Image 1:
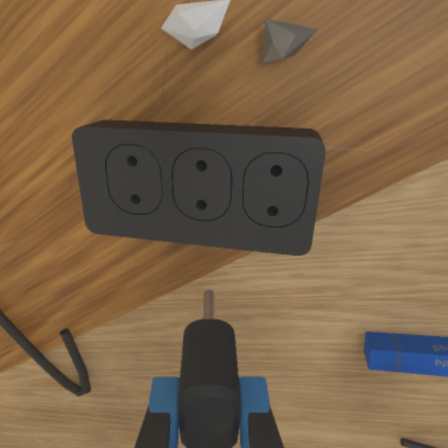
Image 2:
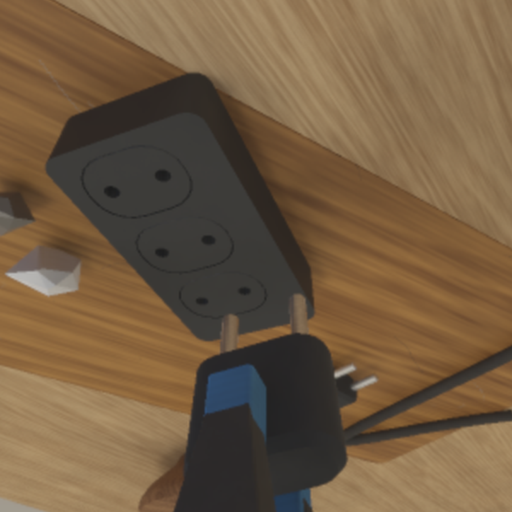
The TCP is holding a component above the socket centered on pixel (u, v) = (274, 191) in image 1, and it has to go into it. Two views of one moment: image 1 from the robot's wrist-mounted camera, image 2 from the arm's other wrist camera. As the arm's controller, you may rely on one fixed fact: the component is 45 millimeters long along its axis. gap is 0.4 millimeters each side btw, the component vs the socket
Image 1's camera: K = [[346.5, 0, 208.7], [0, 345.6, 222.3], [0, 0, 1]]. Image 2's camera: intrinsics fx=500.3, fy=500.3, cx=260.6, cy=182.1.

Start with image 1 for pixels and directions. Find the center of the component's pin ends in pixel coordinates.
[209, 312]
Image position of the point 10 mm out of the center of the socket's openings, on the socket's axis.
[273, 199]
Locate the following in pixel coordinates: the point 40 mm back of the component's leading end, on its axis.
[209, 412]
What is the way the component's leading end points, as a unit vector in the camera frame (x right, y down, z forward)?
[0.00, -0.49, 0.87]
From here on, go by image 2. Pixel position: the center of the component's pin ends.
[263, 309]
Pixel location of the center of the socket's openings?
[137, 184]
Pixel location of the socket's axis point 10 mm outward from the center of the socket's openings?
[131, 205]
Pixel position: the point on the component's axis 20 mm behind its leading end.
[263, 370]
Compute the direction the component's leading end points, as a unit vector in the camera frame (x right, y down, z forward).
[0.00, -0.49, 0.87]
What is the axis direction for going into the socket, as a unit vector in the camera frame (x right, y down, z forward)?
[0.00, -0.67, 0.74]
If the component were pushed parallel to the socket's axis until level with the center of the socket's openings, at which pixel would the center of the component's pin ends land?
[262, 195]
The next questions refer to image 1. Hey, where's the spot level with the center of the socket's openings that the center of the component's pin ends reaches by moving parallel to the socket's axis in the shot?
[227, 256]
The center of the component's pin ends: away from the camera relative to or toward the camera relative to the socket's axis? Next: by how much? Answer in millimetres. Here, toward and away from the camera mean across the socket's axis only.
away, 38.6 mm
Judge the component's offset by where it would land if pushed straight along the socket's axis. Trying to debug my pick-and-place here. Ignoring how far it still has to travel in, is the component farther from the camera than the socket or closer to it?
Farther
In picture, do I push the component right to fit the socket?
Yes
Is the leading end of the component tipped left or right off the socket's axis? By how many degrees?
left, 12.5 deg
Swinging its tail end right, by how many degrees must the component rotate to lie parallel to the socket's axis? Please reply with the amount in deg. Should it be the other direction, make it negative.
-12.5
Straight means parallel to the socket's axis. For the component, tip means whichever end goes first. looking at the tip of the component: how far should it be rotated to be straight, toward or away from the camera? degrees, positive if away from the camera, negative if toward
+2.7°
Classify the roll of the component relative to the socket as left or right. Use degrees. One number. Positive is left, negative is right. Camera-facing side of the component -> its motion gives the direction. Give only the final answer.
0.0
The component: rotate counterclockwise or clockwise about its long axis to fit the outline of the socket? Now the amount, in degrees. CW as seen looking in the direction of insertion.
0.0 deg
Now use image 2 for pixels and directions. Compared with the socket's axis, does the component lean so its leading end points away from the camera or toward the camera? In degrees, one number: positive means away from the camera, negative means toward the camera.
12.6
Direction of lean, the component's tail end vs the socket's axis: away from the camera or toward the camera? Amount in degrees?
toward, 12.6 deg
